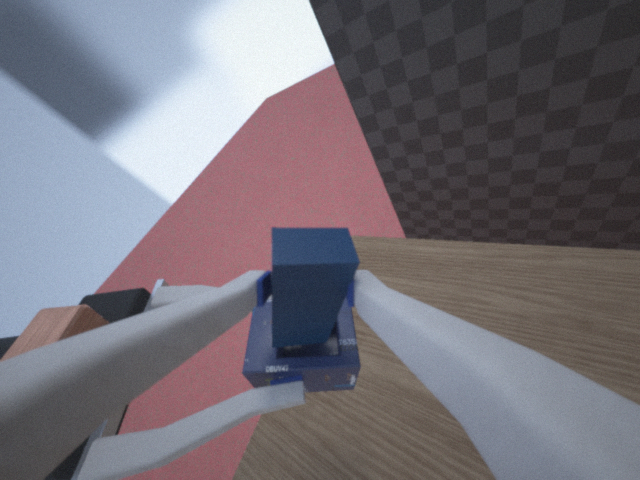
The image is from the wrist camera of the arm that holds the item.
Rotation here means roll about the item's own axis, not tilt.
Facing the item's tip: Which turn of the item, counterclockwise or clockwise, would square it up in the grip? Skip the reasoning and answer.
counterclockwise
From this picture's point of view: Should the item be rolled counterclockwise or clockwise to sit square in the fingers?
clockwise
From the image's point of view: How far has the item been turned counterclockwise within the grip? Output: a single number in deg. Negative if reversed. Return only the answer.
9
